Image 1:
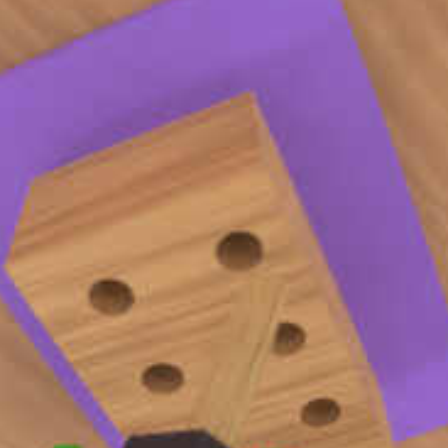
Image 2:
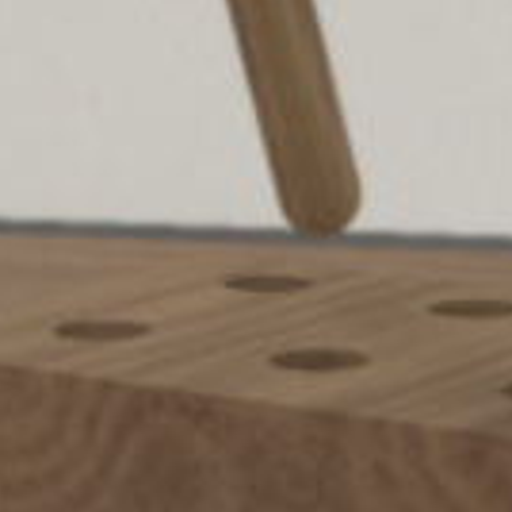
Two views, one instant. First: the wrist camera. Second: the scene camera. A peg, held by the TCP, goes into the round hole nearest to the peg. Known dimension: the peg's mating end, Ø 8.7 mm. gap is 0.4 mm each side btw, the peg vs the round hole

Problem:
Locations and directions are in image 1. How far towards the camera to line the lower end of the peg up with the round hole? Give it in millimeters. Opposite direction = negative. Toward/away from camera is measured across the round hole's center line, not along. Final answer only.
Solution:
+4
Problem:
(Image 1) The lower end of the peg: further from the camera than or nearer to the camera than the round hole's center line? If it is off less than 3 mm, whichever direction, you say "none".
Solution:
further
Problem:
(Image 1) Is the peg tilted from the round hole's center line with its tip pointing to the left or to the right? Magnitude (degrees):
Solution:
right, 17°
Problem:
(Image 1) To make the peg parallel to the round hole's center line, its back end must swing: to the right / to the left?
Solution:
right
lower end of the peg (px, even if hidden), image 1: (269, 280)
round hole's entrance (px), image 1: (239, 251)
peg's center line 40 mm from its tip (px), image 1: (213, 430)
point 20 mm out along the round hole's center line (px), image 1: (245, 317)
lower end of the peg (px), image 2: (329, 233)
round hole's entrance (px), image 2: (268, 283)
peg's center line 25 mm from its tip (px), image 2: (271, 4)
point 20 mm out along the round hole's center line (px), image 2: (268, 89)
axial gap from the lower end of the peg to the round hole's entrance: 5 mm
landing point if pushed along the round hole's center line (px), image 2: (329, 282)
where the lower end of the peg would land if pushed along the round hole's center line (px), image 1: (266, 265)
